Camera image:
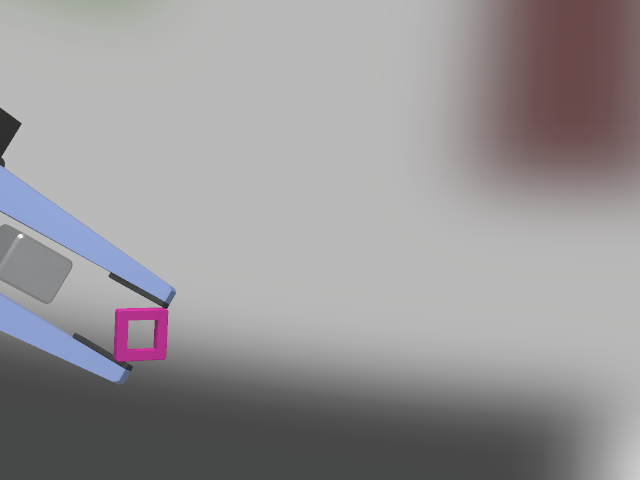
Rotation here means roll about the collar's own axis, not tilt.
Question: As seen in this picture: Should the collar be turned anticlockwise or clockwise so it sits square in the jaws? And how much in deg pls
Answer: 29° clockwise
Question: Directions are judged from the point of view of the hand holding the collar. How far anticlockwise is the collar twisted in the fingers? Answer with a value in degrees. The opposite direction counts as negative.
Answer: -29
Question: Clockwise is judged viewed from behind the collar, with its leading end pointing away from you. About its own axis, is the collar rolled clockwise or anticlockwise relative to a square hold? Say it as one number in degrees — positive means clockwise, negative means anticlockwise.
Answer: +29
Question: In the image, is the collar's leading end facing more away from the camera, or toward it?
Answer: Toward
